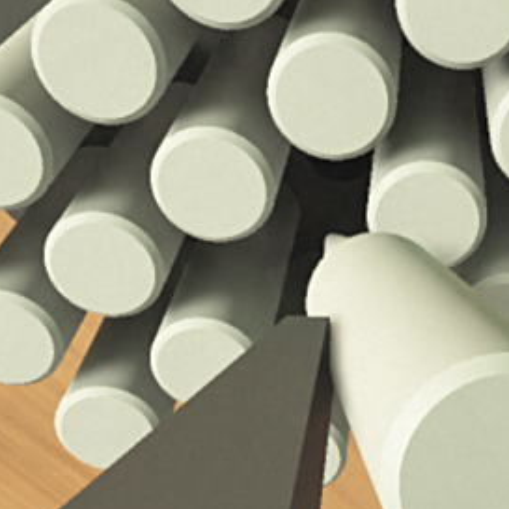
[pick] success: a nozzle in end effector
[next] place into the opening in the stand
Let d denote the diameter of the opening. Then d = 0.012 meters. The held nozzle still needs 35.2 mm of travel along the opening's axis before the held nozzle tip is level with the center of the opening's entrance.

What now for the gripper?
Swing the nozzle's rear end 7 degrees to the left and 20 degrees away from the viewer, pivoting on its leading end. Shift the nozzle 1.6 mm to the left. Then slide it straight in.
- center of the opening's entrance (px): (339, 149)
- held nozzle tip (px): (333, 241)
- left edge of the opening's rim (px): (305, 141)
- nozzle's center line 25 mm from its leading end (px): (355, 271)
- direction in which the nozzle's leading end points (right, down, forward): [-0.23, -0.30, 0.93]
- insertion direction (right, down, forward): [-0.03, -0.58, 0.81]
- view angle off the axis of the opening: 22 degrees
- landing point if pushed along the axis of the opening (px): (348, 150)
